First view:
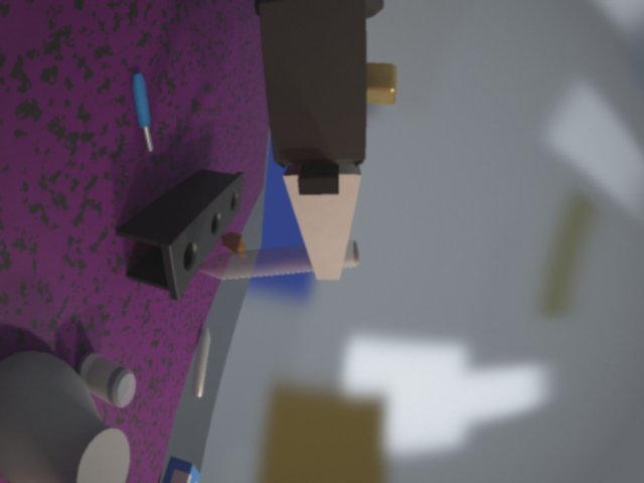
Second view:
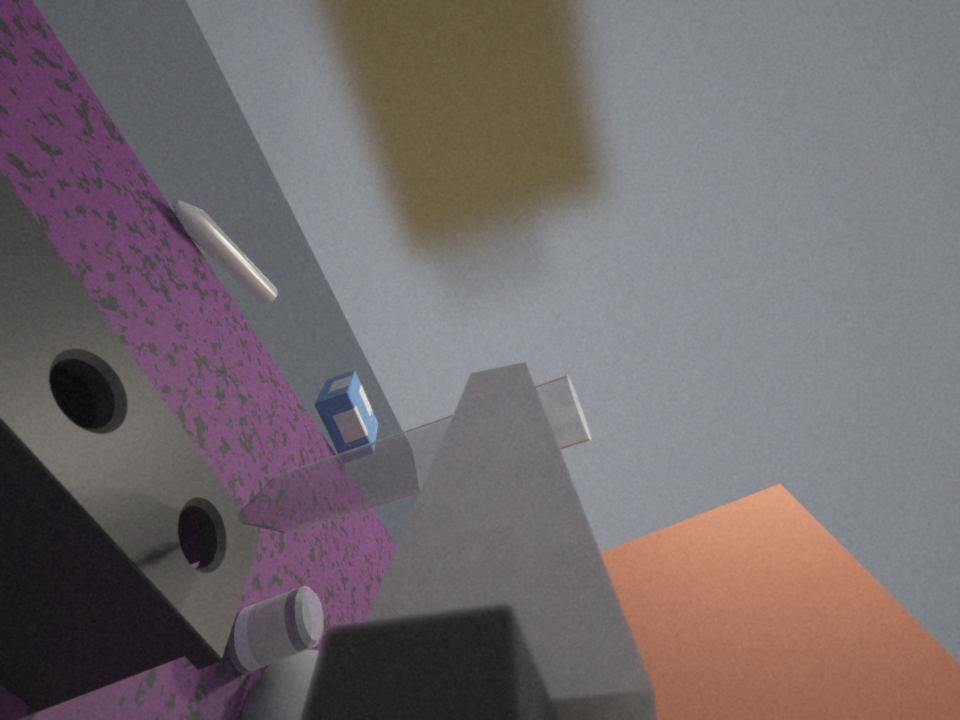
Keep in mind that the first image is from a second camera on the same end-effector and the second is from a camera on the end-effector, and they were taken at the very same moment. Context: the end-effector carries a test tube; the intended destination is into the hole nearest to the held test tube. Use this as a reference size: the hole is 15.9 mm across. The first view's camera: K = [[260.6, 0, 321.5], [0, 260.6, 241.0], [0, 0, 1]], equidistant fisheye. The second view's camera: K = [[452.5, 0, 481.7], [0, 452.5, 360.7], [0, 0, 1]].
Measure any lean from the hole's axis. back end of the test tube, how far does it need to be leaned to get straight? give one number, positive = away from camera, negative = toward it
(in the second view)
+16°
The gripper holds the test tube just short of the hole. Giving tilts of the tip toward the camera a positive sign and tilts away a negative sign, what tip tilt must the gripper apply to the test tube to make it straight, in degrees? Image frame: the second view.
+16°
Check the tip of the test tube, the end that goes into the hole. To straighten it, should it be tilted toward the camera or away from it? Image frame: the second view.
Toward the camera
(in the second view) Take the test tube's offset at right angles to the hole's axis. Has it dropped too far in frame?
No
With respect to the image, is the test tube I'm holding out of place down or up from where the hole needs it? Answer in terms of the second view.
up
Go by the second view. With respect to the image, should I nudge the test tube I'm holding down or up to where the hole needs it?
down
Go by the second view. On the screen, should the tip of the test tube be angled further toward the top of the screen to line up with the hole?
No
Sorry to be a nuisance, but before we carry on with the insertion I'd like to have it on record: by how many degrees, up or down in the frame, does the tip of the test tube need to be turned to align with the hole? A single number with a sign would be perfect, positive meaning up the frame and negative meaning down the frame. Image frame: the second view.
-2°
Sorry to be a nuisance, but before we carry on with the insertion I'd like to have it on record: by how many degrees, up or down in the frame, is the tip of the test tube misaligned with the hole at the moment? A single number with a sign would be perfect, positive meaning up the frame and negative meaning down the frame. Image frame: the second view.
+2°
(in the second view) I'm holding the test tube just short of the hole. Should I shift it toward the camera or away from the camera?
I should shift it toward the camera.
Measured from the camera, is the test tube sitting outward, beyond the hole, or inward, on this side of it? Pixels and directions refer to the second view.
Outward
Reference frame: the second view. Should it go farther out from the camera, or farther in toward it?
Farther in toward the camera, 6 mm.
